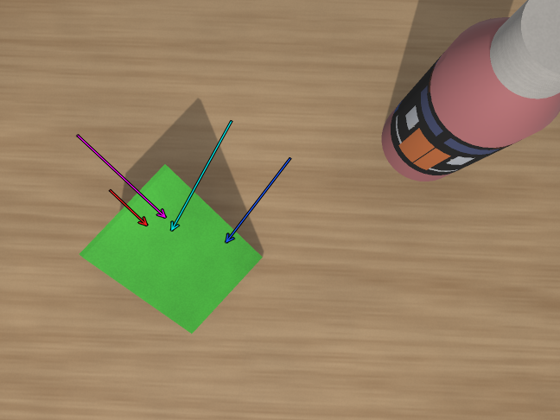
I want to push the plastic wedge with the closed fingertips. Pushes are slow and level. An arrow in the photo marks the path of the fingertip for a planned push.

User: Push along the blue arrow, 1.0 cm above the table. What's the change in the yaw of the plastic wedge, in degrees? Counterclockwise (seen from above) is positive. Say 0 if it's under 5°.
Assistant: -18
